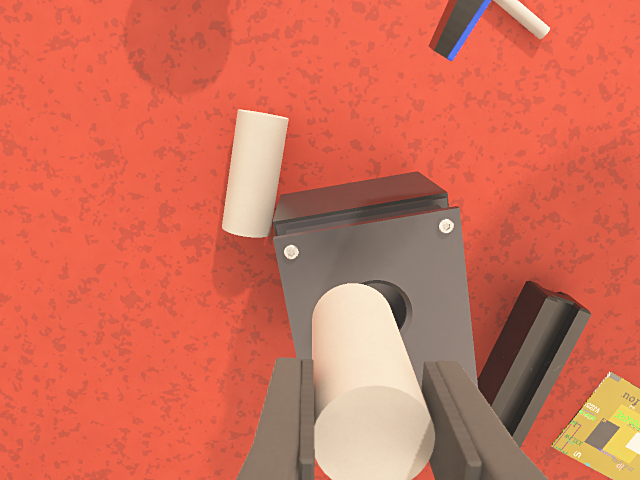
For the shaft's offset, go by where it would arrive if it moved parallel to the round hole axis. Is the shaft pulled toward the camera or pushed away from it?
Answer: pulled
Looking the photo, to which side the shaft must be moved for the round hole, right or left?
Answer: Right
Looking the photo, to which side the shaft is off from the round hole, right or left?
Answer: Left
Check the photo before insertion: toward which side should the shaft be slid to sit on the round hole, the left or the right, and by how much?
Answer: The right, 7.7 mm
